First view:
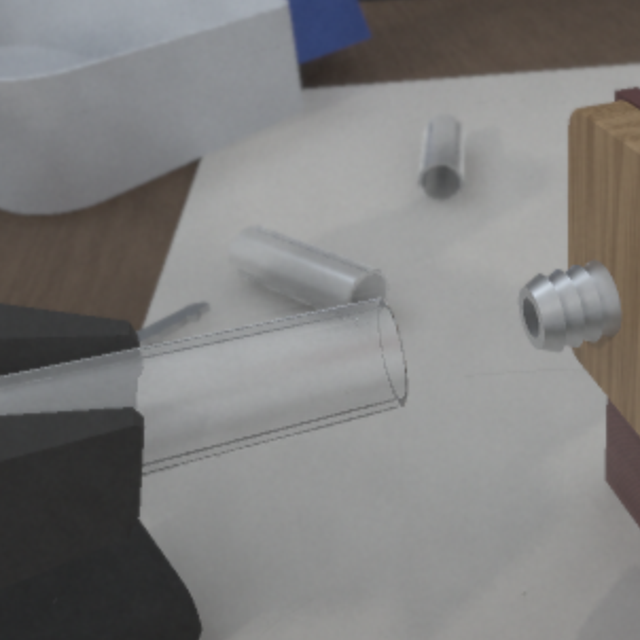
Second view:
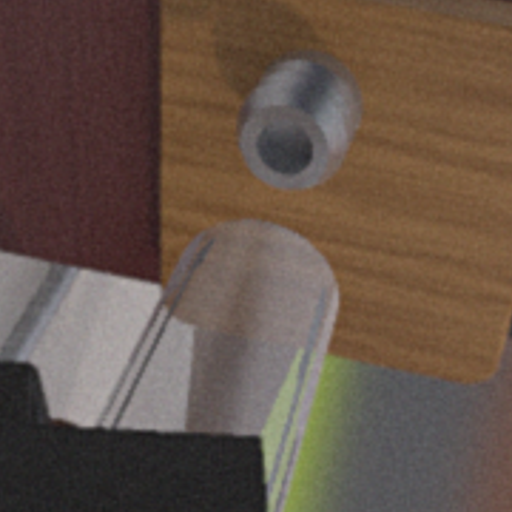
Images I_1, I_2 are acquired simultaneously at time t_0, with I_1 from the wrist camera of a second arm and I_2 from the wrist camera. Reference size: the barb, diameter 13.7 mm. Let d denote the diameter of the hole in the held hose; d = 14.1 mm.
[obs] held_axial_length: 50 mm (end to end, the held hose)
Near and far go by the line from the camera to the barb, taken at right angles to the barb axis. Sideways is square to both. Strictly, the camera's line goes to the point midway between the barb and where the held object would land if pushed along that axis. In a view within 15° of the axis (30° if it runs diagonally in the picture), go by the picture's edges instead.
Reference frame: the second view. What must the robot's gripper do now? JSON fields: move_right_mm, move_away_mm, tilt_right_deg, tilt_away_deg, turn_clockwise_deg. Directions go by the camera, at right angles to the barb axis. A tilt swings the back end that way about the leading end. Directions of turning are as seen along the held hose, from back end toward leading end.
{"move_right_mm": -4.5, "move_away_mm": -2.2, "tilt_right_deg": -3, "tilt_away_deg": 1, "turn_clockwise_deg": 0}
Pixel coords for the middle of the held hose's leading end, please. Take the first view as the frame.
[392, 352]
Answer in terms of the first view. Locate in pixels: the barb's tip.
[531, 318]
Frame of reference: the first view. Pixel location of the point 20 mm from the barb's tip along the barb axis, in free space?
[415, 350]
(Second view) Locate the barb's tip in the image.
[284, 148]
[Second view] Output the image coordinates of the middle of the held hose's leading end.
[257, 290]
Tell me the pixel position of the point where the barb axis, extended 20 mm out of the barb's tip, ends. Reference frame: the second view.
[238, 232]
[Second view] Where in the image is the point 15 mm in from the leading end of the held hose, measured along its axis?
[222, 381]
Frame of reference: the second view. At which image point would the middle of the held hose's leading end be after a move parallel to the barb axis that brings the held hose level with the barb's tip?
[310, 181]
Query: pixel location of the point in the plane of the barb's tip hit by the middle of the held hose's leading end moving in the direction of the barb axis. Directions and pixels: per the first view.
[539, 311]
